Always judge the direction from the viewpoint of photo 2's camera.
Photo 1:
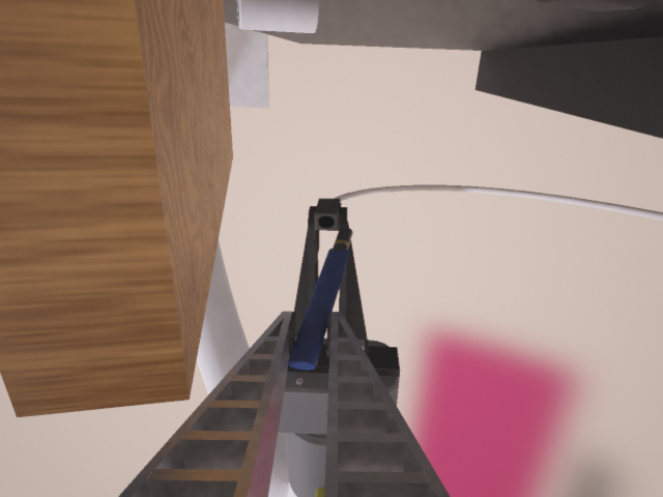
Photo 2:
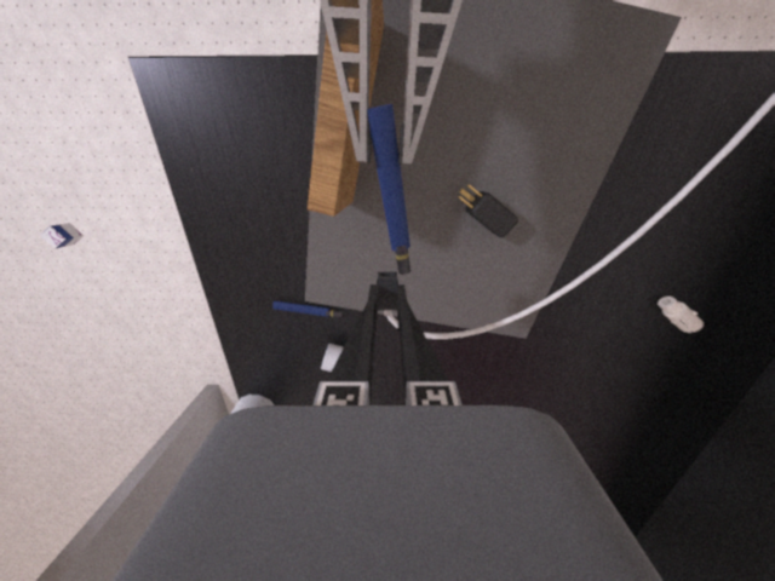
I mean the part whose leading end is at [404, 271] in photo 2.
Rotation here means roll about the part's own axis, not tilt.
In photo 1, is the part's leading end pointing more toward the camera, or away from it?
Away
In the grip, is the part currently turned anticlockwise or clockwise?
Anticlockwise
